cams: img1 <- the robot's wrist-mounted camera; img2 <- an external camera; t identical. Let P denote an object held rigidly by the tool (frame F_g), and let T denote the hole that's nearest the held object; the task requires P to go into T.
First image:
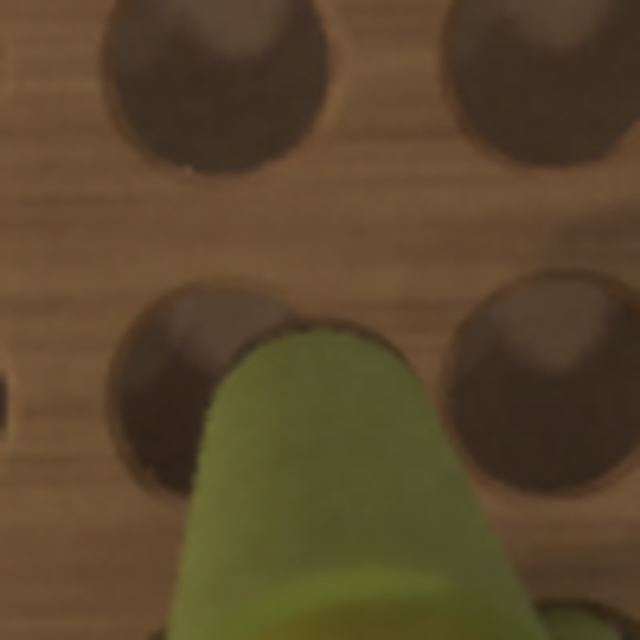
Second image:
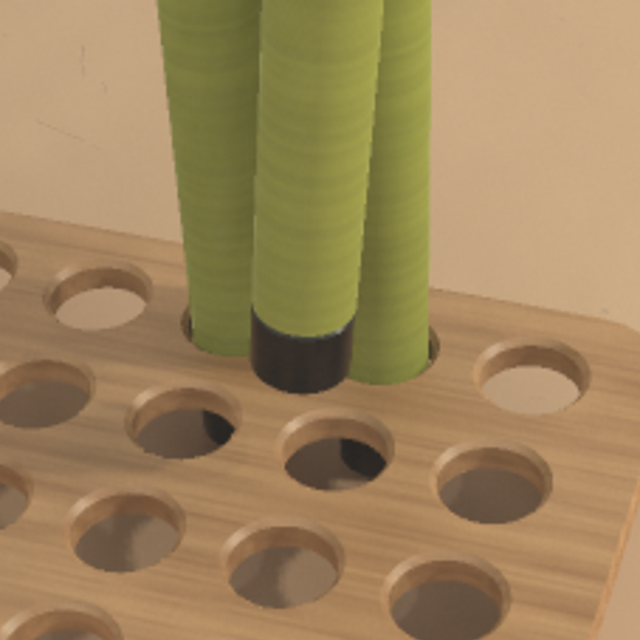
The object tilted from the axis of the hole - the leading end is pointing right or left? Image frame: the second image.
Left

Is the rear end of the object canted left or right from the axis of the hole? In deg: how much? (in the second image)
Right, 5°

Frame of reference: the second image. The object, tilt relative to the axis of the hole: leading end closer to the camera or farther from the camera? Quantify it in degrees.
Farther, 2°

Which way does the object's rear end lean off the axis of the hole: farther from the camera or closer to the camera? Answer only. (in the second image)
Closer

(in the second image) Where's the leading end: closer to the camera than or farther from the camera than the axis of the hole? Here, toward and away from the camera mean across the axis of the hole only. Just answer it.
Farther

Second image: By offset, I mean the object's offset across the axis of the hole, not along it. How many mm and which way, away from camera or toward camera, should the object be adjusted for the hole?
1.9 mm toward the camera.
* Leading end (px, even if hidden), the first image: (317, 423)
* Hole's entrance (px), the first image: (229, 399)
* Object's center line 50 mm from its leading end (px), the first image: (330, 516)
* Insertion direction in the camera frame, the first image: [0.02, -0.13, 0.99]
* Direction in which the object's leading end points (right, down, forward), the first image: [0.12, -0.13, 0.98]
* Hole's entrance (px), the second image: (334, 448)
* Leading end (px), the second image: (300, 363)
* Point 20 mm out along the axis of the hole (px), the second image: (331, 367)
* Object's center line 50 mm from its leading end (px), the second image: (314, 132)
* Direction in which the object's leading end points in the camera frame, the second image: [-0.05, 0.62, 0.78]
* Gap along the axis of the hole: 19.8 mm
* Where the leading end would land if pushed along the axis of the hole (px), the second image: (304, 443)
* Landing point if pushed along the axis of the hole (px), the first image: (292, 396)
